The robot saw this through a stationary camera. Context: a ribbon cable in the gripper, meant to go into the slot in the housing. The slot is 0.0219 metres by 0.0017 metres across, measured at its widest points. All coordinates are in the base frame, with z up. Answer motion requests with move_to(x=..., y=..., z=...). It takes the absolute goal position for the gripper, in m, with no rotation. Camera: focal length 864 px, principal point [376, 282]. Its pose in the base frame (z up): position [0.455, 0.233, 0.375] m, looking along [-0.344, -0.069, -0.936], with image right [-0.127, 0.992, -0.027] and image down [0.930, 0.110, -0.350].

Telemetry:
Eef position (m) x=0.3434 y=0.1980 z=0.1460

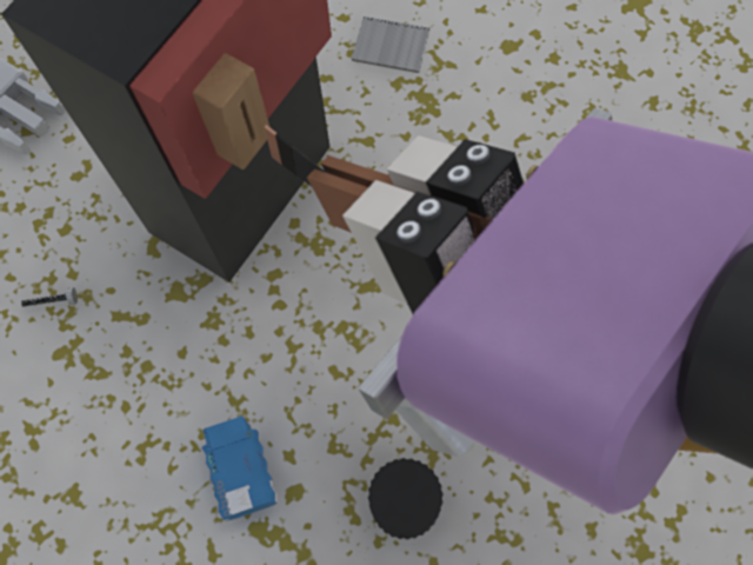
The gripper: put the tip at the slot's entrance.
move_to(x=0.3408, y=0.1922, z=0.1517)
